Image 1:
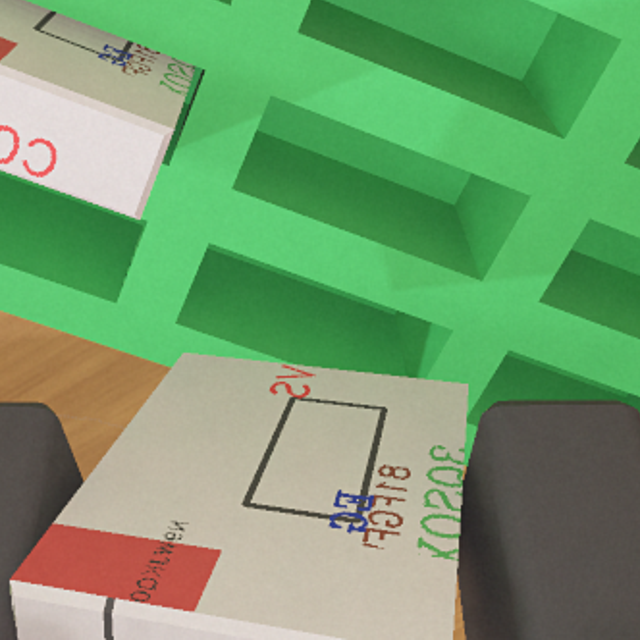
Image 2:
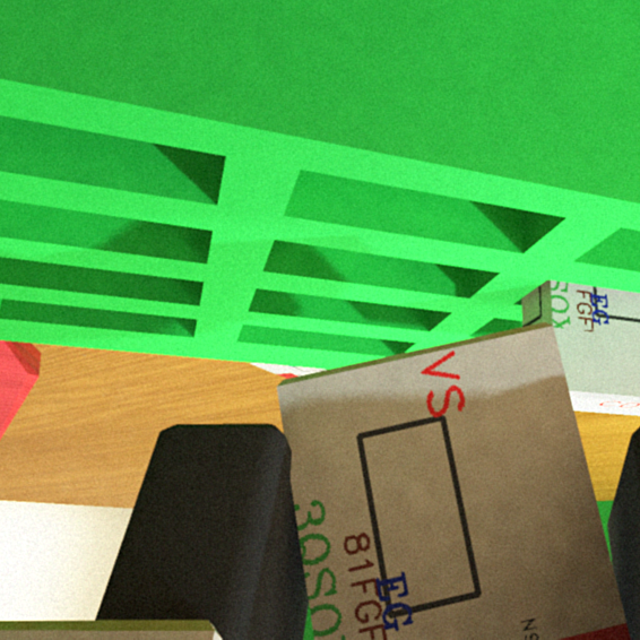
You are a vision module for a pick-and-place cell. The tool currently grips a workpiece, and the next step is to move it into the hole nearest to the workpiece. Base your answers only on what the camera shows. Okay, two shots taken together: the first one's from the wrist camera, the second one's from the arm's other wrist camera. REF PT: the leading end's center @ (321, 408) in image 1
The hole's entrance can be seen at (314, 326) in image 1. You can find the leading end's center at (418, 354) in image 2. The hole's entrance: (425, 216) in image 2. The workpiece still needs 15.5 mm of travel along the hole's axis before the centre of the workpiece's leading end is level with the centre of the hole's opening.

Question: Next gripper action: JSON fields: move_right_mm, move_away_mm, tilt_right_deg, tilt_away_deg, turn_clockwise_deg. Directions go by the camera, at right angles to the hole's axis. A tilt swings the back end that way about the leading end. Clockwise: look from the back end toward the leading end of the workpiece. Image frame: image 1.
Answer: {"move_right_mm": -0.5, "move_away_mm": 1.0, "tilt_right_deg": 12, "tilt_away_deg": 10, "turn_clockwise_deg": 23}

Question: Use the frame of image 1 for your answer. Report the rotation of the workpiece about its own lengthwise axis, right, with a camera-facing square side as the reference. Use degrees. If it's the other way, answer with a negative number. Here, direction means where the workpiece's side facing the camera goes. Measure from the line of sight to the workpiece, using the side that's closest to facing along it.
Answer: -17
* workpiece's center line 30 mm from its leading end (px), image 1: (236, 634)
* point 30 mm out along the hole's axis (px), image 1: (320, 532)
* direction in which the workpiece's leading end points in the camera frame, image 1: [0.23, -0.25, 0.94]
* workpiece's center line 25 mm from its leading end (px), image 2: (469, 610)
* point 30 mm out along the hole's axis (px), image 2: (417, 501)
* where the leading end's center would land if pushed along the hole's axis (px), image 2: (422, 220)
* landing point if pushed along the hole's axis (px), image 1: (318, 319)
